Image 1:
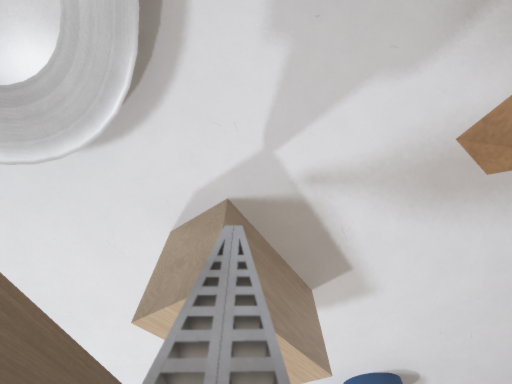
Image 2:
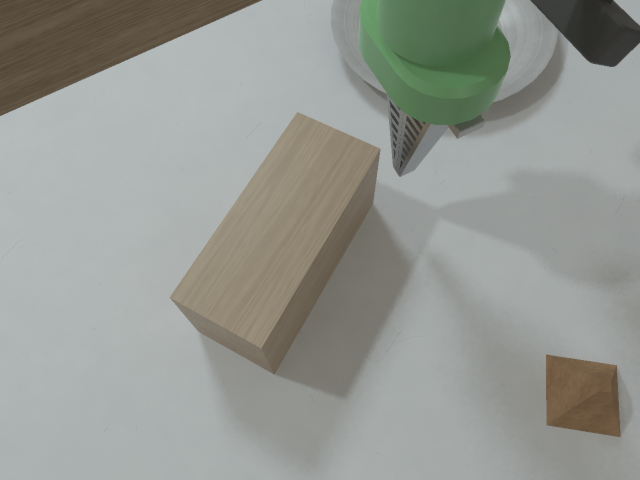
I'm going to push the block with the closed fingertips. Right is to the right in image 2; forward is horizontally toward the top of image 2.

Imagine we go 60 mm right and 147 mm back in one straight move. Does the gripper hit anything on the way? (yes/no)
no
